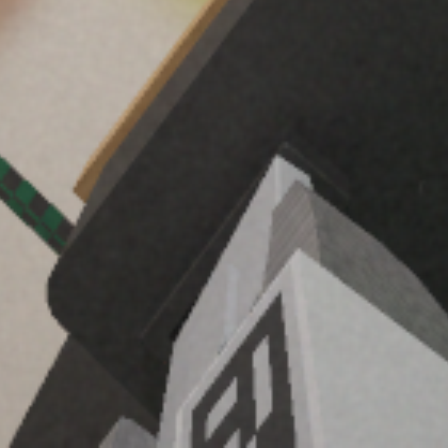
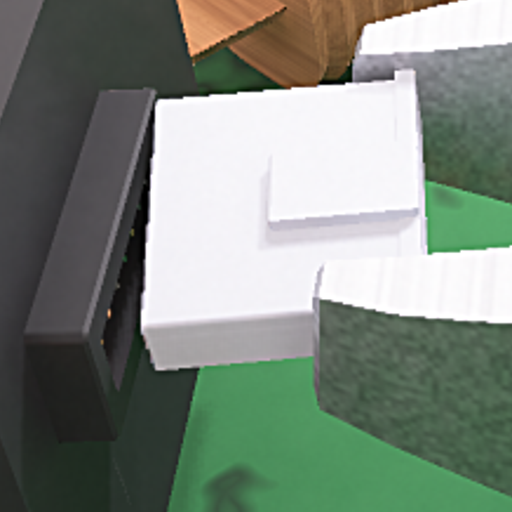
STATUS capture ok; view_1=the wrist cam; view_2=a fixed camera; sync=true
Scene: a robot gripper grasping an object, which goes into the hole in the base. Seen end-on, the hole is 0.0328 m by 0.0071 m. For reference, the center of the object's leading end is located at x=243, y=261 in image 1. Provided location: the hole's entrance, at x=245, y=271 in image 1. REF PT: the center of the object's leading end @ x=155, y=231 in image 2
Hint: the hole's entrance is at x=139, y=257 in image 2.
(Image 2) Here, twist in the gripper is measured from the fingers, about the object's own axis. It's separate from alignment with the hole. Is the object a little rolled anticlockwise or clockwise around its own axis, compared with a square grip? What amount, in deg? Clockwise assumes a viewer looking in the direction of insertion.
6.7 degrees anticlockwise
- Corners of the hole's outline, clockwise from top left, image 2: x=158, y=131, x=172, y=185, x=118, y=394, x=100, y=339
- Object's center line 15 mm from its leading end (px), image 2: x=302, y=218

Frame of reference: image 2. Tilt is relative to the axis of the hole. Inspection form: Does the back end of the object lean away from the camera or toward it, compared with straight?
The back end leans 4.4° away from the camera.

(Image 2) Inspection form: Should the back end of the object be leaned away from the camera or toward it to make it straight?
The back end should be leaned 4.4° toward the camera.
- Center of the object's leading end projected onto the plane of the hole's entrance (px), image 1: x=244, y=253

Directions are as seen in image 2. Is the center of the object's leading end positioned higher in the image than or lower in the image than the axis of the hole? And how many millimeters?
2.6 mm higher

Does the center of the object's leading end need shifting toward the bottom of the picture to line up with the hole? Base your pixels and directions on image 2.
Yes

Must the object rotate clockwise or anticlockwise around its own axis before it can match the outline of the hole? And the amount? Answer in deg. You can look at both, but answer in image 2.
6.7 degrees clockwise

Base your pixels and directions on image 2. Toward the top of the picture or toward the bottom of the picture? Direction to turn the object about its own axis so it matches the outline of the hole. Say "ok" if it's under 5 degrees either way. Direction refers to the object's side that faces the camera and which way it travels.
Up
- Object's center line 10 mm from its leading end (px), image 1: x=241, y=303
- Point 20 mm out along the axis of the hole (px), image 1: x=231, y=378
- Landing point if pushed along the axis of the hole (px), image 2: x=138, y=231

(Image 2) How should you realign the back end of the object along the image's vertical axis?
Tilt it down

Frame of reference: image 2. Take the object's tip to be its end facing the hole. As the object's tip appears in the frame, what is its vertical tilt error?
Tip tilted down
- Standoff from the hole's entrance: 1.7 mm

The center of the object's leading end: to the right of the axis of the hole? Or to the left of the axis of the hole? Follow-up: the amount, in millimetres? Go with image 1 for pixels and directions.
0.5 mm left

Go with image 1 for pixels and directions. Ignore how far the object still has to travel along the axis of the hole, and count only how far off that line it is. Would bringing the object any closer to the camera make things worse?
Yes

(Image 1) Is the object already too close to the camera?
Yes
